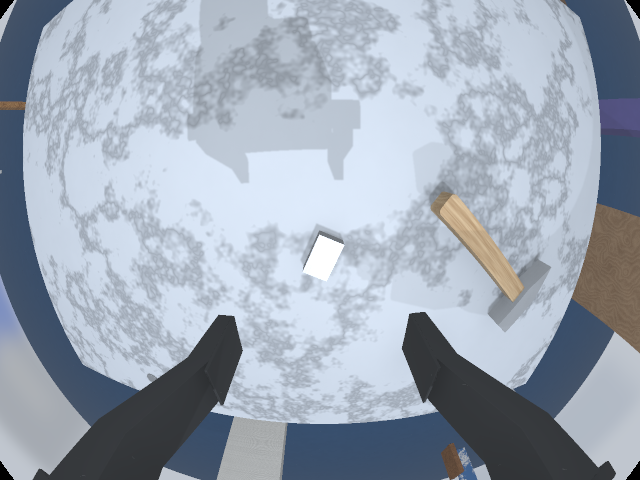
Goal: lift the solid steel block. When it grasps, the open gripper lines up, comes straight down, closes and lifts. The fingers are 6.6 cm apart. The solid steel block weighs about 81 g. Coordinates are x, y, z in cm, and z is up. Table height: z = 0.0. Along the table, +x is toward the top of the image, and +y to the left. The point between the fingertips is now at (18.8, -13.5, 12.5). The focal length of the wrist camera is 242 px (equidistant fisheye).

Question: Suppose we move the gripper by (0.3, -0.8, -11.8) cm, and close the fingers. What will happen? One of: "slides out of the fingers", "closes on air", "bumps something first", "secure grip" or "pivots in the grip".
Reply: secure grip

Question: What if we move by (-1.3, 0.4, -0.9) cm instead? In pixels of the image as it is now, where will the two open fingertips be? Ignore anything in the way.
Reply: (241, 342) and (386, 342)

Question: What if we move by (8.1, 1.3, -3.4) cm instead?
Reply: (219, 129) and (366, 122)

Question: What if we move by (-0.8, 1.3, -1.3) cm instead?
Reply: (223, 328) and (366, 330)

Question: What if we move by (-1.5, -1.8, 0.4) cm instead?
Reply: (285, 370) and (439, 359)

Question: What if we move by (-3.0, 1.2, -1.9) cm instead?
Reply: (237, 352) and (361, 353)

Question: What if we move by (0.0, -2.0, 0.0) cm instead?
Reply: (287, 337) and (447, 326)

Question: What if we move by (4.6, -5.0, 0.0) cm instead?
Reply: (378, 220) and (525, 222)

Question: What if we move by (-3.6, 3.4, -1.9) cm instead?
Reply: (203, 354) and (318, 362)
